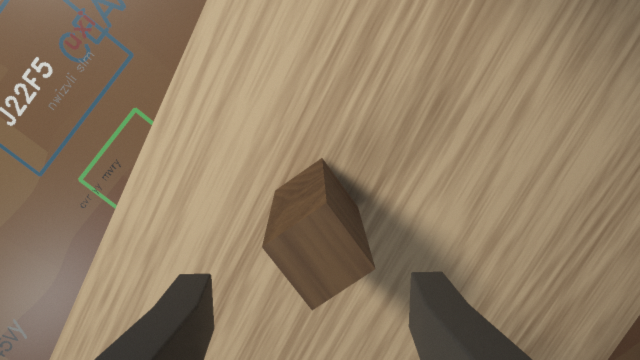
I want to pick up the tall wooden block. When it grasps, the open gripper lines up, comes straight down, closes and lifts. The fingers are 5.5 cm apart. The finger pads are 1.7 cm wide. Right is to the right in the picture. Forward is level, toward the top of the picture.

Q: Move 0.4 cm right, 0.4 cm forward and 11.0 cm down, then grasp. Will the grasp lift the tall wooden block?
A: No

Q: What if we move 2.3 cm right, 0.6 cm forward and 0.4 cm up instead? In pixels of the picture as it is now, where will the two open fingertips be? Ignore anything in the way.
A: (293, 287) and (496, 285)

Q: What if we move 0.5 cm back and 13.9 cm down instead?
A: (258, 188) and (363, 188)

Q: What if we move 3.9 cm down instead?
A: (232, 250) and (390, 249)
